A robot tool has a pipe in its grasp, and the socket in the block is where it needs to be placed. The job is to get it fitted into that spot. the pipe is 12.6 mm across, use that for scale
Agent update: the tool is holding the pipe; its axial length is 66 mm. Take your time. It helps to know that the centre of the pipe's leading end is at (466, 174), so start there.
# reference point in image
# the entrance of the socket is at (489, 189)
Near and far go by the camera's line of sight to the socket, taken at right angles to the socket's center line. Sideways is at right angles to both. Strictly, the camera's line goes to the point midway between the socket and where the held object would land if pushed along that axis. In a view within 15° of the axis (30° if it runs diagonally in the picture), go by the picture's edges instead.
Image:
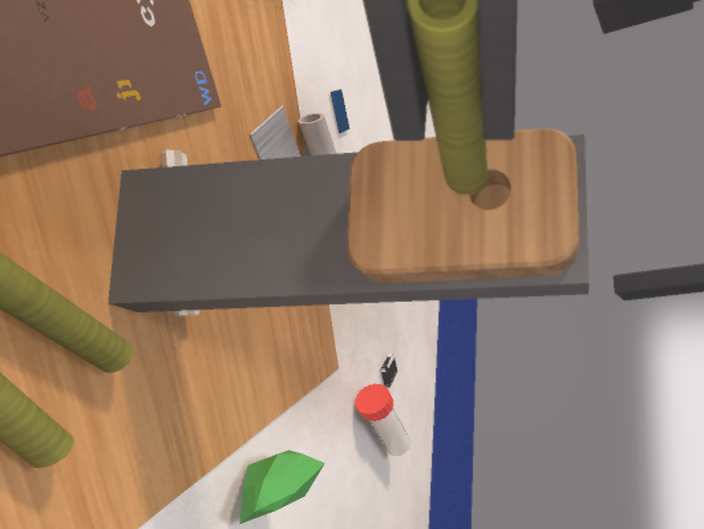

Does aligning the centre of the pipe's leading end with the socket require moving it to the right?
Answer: yes
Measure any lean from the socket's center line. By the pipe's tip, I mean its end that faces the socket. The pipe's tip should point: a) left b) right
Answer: b
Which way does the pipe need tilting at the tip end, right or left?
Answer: Right
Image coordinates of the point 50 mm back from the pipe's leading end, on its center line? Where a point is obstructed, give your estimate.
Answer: (450, 59)
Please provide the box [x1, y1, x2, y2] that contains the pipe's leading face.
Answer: [444, 154, 487, 194]
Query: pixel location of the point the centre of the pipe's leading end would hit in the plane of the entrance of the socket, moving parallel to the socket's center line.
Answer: (474, 193)
